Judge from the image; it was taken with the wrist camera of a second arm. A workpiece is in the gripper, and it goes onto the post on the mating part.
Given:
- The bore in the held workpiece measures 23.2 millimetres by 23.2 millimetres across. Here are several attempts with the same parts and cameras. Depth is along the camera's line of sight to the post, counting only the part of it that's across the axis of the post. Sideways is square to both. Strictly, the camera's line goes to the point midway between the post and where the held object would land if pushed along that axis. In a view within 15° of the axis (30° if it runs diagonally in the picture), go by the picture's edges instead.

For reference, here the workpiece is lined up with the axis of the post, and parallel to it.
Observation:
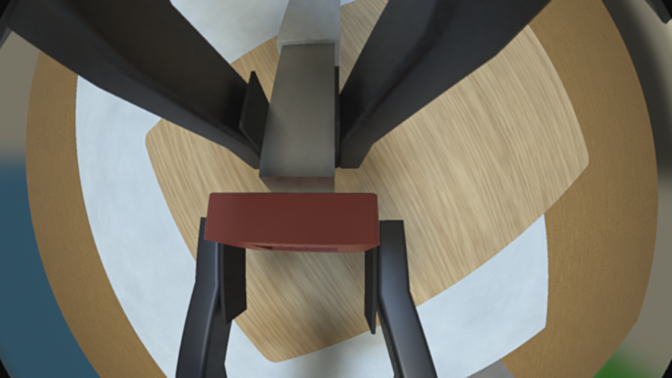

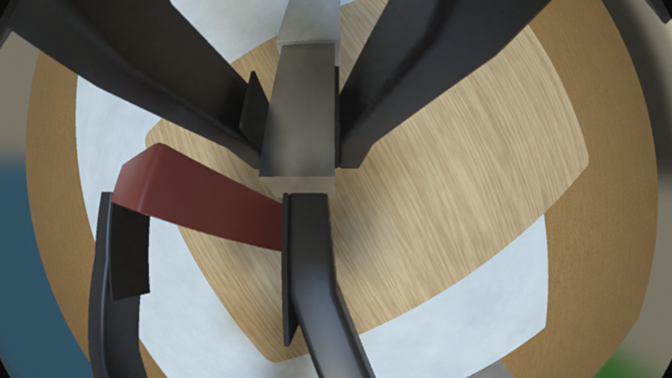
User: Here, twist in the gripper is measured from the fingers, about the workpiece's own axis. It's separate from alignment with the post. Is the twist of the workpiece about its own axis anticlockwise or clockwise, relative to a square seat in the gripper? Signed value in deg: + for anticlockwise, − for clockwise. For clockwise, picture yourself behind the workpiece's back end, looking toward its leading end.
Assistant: 28
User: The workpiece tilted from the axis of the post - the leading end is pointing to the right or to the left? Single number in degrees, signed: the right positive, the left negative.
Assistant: 9
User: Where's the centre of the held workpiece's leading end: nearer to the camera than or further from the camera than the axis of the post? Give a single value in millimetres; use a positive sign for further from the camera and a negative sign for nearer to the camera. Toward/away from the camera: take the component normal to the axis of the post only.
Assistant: -6.6
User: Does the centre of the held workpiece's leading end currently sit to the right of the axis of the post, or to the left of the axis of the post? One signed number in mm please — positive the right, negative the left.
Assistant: -29.9
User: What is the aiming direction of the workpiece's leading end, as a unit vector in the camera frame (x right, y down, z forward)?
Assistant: [0.16, -0.94, 0.31]

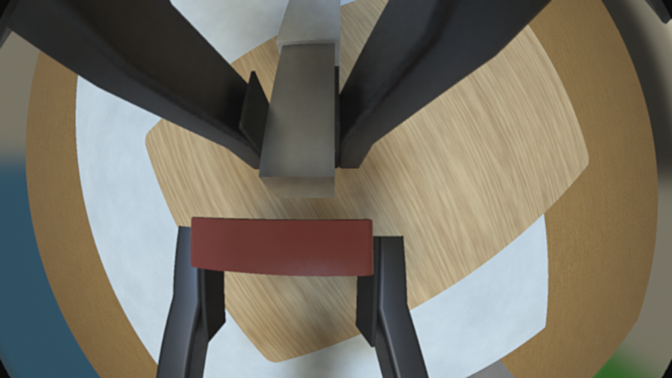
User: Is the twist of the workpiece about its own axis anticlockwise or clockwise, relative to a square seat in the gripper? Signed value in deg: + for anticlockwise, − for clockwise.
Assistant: 9
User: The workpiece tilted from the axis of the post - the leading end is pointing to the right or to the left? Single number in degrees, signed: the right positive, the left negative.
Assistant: -2
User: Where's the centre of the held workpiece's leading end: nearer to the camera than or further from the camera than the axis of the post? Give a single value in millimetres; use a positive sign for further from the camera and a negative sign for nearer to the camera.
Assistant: -3.4
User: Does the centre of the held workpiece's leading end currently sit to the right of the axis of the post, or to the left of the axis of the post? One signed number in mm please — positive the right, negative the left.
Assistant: -2.8
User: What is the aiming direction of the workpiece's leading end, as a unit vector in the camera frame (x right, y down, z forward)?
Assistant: [-0.01, -0.98, 0.19]

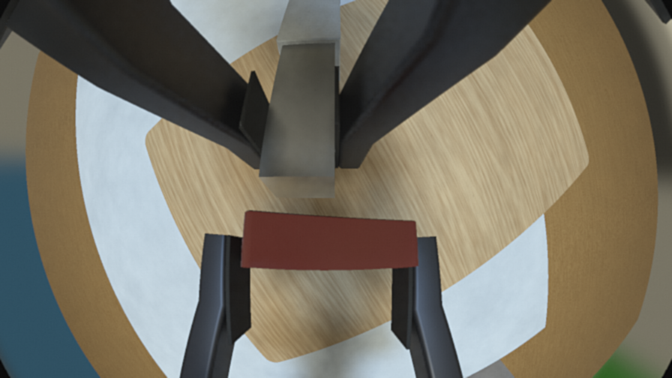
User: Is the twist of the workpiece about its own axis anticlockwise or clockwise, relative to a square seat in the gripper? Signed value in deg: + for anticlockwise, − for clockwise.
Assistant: -17
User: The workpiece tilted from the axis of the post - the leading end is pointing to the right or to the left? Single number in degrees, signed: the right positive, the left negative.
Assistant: 0
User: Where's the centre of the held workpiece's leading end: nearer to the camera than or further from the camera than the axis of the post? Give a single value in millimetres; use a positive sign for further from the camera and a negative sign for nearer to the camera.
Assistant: -1.4
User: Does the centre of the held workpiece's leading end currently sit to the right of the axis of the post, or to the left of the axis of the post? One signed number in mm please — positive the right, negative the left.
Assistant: 6.0
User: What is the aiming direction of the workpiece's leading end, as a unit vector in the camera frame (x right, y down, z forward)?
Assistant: [0.00, -0.95, 0.31]
